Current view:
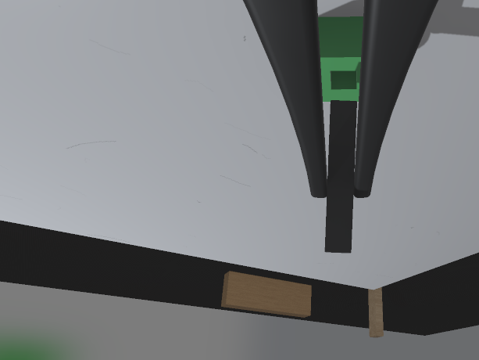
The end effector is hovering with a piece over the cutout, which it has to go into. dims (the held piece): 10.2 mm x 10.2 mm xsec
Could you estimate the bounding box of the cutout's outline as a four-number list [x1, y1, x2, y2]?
[330, 70, 357, 89]

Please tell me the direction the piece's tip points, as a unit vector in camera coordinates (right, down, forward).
[0.04, -1.00, -0.01]

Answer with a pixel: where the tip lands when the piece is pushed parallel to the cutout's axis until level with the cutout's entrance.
(343, 80)

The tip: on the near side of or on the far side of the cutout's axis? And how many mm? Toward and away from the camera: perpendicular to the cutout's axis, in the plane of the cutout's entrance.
Near side, 0.1 mm

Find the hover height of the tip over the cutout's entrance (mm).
12.0 mm

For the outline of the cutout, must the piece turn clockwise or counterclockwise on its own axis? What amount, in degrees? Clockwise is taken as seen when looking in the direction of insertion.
Counterclockwise, 1°

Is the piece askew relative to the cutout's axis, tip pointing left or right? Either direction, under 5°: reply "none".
none

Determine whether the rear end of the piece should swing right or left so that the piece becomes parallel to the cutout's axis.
Right

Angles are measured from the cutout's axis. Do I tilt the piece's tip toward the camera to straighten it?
No.

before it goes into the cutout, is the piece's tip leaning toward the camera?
yes

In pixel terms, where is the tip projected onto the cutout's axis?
(343, 104)

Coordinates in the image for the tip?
(343, 104)

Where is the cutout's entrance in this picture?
(343, 80)

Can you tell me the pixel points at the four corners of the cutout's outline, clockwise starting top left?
(330, 70), (357, 70), (356, 89), (331, 89)
